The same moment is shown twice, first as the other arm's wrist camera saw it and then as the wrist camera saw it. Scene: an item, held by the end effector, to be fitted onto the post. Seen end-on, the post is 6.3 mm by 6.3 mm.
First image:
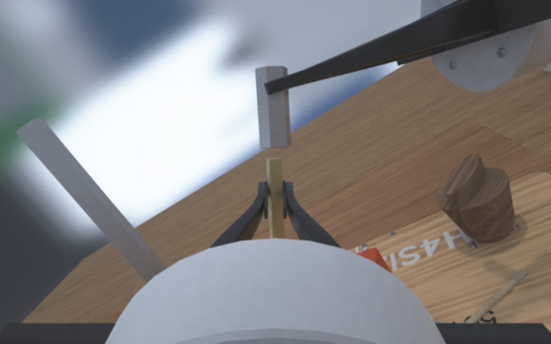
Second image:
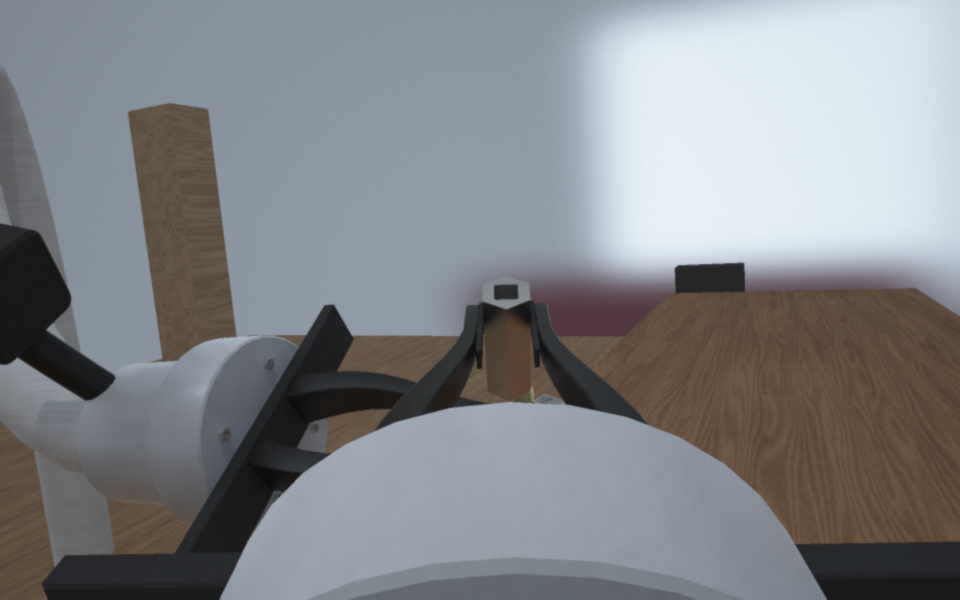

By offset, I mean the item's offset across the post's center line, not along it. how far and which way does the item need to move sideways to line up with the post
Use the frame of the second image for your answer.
4.3 mm right
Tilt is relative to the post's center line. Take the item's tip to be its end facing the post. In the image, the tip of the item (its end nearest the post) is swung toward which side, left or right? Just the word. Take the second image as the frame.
left
